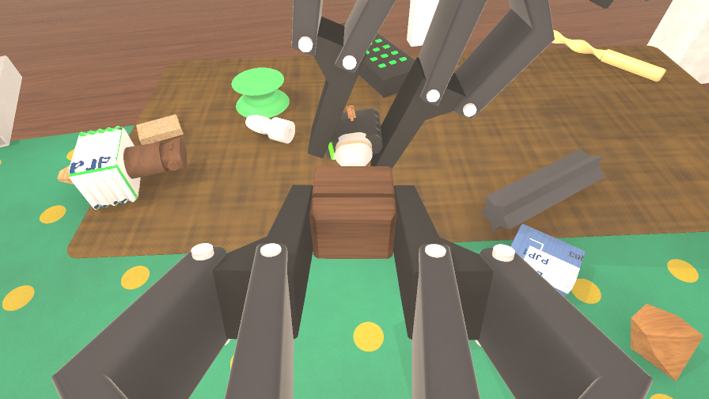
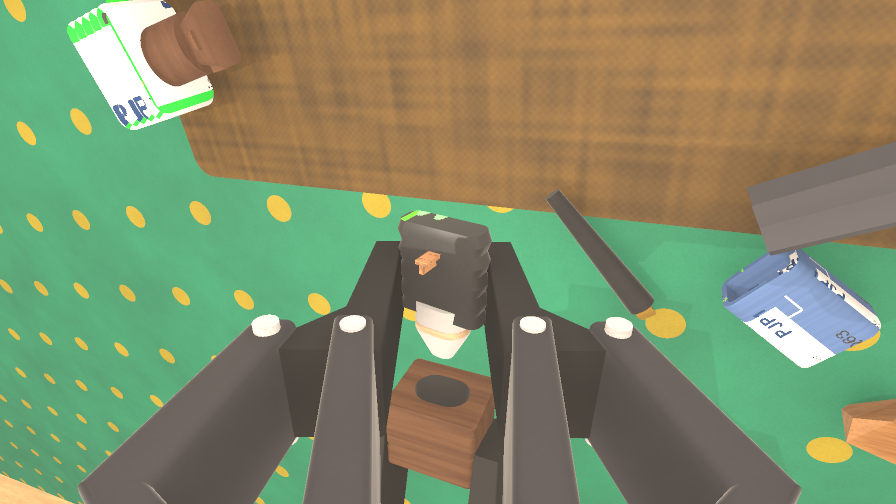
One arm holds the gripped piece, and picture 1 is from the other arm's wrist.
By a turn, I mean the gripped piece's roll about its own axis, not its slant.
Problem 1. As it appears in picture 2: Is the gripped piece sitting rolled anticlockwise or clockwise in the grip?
Clockwise

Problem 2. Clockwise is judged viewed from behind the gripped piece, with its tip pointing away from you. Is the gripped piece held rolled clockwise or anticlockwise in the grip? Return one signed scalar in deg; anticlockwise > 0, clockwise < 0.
-32
